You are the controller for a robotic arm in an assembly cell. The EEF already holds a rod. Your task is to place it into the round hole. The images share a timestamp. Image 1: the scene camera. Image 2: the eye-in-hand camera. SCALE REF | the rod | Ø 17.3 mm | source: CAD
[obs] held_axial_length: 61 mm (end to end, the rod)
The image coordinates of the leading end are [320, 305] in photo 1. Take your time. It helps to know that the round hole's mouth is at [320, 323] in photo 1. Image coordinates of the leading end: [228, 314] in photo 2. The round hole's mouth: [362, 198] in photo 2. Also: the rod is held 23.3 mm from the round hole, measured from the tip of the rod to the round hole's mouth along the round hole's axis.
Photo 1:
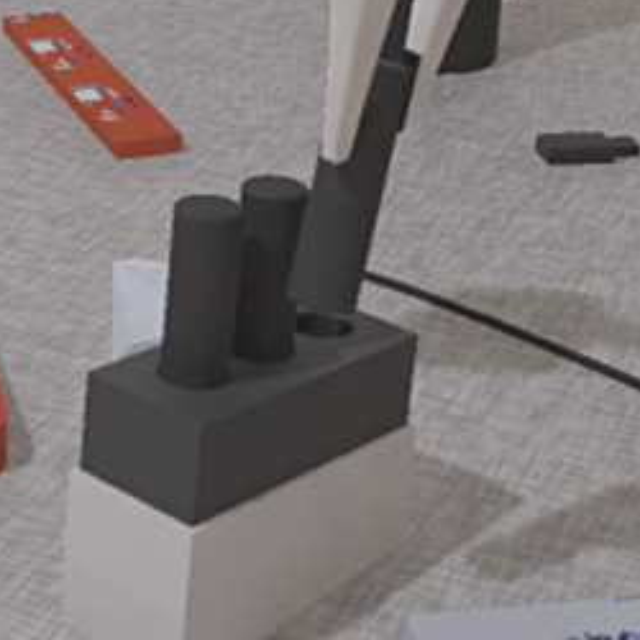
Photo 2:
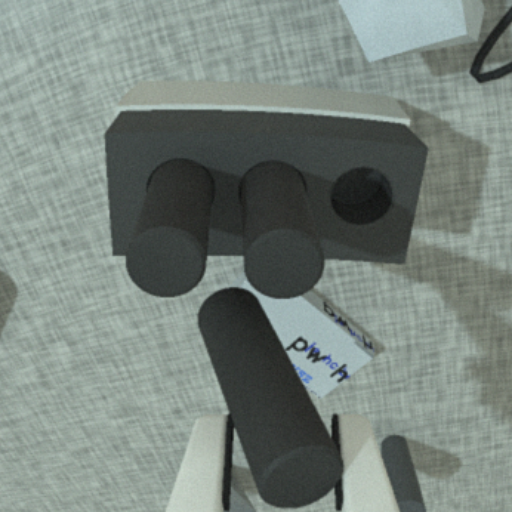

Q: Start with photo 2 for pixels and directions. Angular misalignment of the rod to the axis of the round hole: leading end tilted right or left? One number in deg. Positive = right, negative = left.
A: -13
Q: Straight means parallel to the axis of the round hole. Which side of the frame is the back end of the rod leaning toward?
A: Right
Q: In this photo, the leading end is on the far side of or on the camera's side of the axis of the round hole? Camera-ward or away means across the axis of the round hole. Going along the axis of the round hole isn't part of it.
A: Far side
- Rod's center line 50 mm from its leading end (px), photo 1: [367, 103]
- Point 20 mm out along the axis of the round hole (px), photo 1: [328, 253]
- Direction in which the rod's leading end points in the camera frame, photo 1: [-0.22, 0.97, 0.06]
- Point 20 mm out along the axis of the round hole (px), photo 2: [377, 227]
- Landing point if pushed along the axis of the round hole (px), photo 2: [229, 271]
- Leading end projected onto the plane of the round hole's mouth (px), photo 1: [310, 394]
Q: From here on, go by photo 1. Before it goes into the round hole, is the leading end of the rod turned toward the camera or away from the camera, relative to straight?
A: toward
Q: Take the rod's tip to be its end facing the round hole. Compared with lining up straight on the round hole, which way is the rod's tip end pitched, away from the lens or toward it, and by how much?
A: Toward the lens, 11°
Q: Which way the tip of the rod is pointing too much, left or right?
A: It points too much to the left.
